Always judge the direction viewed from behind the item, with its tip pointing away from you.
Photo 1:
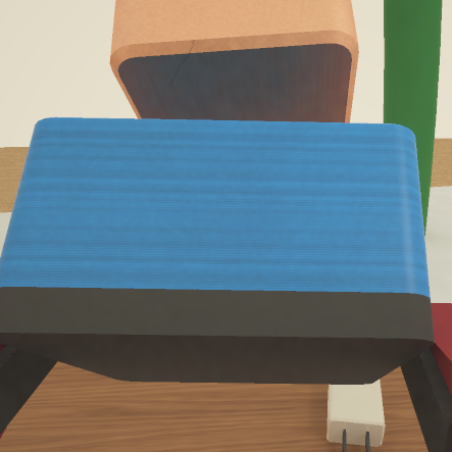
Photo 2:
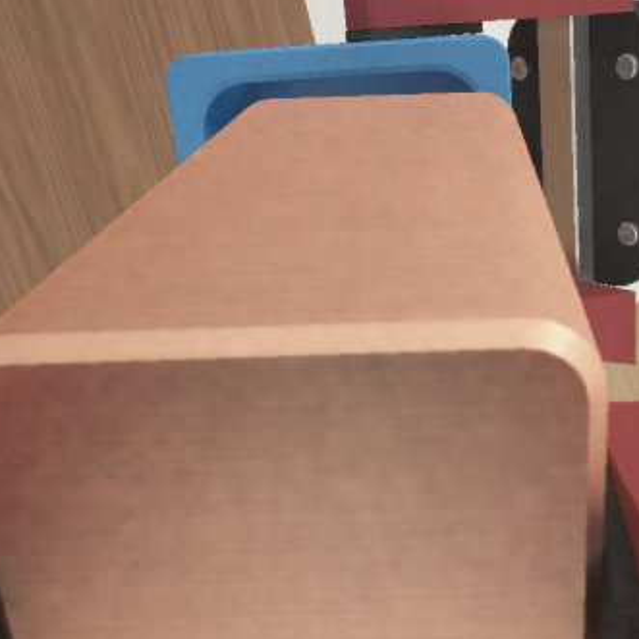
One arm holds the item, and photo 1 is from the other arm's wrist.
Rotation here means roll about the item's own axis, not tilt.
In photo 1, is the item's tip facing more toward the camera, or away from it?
toward
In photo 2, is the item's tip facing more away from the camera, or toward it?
away
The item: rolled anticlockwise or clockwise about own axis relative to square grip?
anticlockwise
